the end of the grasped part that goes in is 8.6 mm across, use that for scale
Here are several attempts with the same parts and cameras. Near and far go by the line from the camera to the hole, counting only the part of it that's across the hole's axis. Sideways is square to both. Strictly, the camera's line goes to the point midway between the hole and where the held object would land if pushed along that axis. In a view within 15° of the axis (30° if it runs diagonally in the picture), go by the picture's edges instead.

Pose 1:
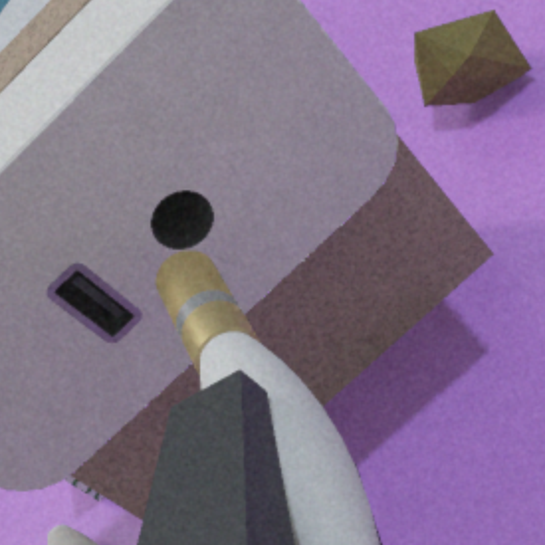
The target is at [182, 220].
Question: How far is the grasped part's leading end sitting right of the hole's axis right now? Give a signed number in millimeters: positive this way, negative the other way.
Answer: -4

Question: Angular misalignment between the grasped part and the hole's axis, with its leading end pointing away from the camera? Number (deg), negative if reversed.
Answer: 1

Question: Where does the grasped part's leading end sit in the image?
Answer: [185, 277]

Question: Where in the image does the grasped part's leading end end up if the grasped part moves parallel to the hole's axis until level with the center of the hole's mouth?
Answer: [166, 243]

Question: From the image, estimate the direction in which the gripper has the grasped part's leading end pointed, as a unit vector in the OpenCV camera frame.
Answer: [-0.33, -0.57, 0.75]

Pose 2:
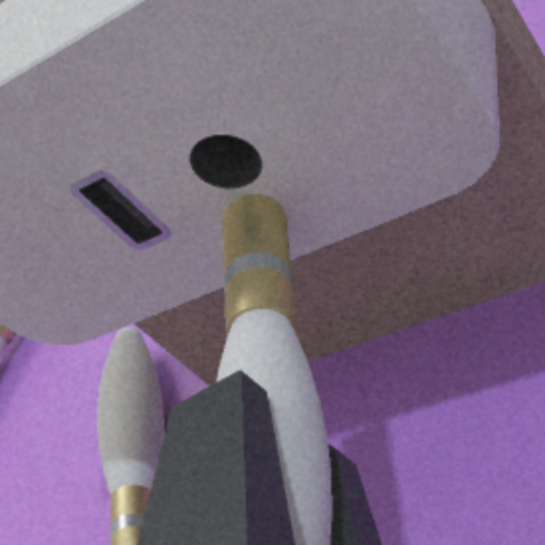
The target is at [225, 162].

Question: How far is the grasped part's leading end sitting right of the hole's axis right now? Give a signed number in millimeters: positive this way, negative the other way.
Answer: 5

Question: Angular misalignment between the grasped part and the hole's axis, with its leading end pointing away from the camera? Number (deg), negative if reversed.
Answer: 7

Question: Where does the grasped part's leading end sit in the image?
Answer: [254, 218]

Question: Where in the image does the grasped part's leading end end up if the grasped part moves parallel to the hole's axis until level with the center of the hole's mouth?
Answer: [254, 213]

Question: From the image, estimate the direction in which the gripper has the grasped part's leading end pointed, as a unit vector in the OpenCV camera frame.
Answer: [-0.06, -0.77, 0.63]

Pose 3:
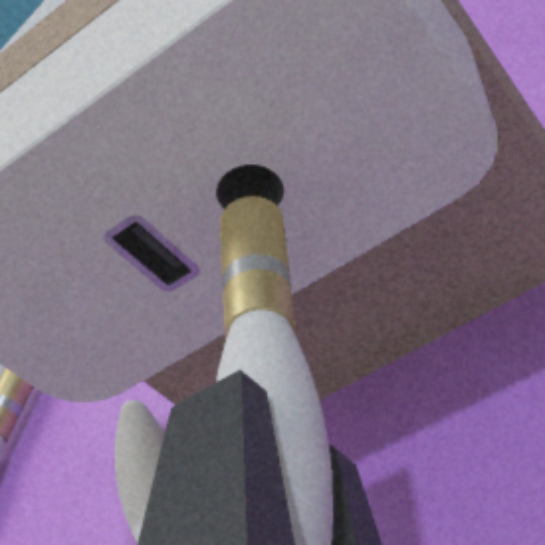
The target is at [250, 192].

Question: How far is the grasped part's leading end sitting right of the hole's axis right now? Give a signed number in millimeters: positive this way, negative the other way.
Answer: 0

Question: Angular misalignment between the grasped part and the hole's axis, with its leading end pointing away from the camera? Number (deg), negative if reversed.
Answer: 0

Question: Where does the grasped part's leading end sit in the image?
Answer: [251, 220]

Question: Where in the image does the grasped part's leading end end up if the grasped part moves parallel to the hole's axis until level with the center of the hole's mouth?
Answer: [249, 191]

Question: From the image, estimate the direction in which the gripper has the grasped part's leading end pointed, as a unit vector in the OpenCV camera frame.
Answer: [-0.07, -0.76, 0.64]

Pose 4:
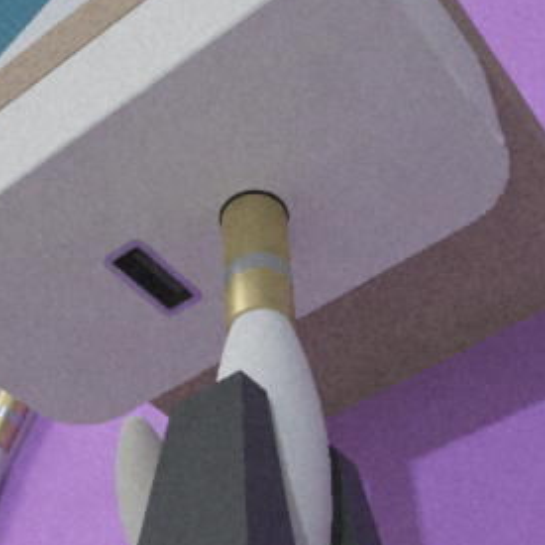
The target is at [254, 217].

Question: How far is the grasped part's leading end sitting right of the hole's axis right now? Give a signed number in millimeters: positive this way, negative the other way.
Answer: 0

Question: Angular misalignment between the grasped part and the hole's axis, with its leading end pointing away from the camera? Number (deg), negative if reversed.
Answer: 0

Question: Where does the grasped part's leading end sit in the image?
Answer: [254, 218]

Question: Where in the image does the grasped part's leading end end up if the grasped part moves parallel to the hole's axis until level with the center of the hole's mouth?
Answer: [254, 217]

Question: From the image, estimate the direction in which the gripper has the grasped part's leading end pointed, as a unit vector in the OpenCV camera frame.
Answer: [-0.06, -0.77, 0.63]

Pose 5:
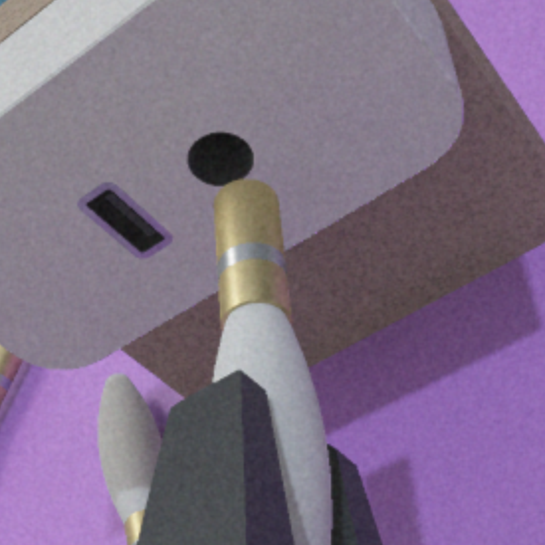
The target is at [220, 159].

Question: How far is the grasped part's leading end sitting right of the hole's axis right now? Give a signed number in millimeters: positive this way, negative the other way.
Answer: 3

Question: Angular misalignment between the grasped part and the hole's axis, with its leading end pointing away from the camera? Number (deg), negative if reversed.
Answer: -4

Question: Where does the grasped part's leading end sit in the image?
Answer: [246, 202]

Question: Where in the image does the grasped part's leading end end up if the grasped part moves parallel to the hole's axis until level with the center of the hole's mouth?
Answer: [242, 145]

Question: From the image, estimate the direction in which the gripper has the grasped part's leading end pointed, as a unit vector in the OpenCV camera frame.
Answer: [-0.09, -0.81, 0.58]
